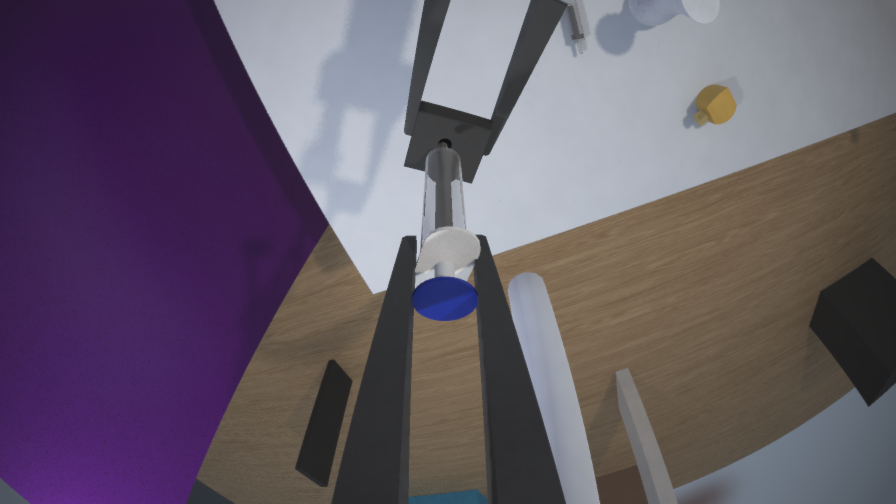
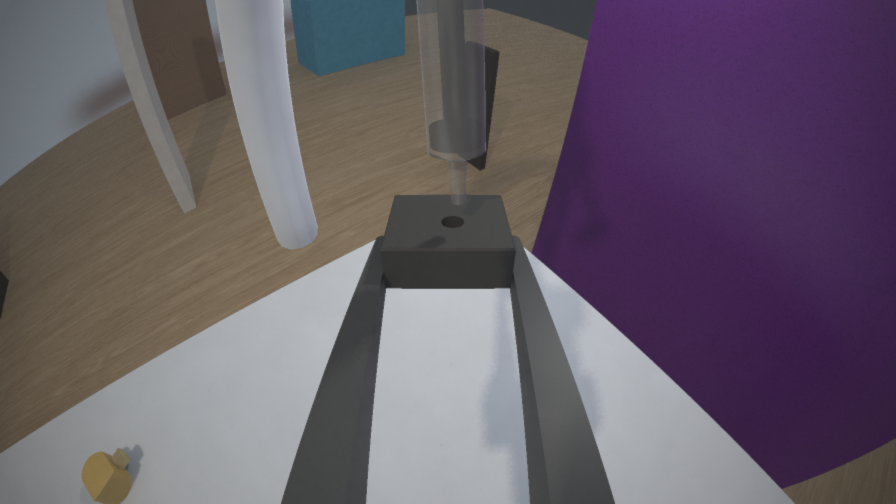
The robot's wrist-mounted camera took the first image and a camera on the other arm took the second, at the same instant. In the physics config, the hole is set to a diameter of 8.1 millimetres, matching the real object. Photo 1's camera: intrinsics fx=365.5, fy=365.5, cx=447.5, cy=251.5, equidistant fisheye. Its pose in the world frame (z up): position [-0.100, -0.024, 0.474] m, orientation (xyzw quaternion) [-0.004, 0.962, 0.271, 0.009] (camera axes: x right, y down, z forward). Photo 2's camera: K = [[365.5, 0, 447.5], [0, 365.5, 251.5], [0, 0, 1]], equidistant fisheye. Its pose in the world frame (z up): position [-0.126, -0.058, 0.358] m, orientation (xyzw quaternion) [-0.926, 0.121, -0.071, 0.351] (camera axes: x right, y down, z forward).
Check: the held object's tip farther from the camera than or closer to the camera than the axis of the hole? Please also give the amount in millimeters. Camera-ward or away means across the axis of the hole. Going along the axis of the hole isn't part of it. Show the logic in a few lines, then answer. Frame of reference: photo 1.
Photo 1: tip at [443, 145], hole at [445, 144]
Photo 2: tip at [458, 201], hole at [452, 221]
Let g be the gap along the axis, d the offset away from photo 1's camera, and s the offset to the right in photo 1
s ≈ -1.0 mm
In photo 1 it looks 0.8 mm out along the axis: 0.46 g + 0.89 d = 0.8
In photo 2 it looks 6.5 mm out along the axis: 0.85 g + 0.51 d - 0.11 s = 6.5
Solving: g = 10.1 mm, d = -4.3 mm
So: 4.3 mm closer
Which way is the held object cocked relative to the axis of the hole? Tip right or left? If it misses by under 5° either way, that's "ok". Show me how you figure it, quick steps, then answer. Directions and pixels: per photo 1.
Tip at [443, 145]
50 mm back along its center line: [443, 199]
If it were straight, that would be at [437, 199]
The difference has a component of 5.8 px right
At about 2.35 px/mm, that's 5.8 / 2.35 = 2.5 mm
Its back end leans asin(2.5 / 50) = 3° that way, so its tip points left
So: ok
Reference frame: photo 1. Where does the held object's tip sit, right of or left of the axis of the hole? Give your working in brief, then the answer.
Tip at [443, 145], hole at [445, 144]
Gap along the axis ≈ 10.0 mm
Pushed straight in, it lands at [443, 137]
Its miss has a component of 1.8 px left
Scale that way ≈ 1.78 px/mm
Offset = 1.8 / 1.78 = 1.0 mm
So: Left
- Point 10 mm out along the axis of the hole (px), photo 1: [444, 152]
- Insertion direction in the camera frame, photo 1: [0.03, -0.69, 0.72]
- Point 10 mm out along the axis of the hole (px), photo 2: [452, 196]
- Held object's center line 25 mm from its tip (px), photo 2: [455, 127]
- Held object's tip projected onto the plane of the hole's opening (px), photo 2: [458, 227]
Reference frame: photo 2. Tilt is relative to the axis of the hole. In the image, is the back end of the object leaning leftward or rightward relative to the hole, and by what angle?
Leftward, 3°
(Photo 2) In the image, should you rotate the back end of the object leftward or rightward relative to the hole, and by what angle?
Rightward, 3°
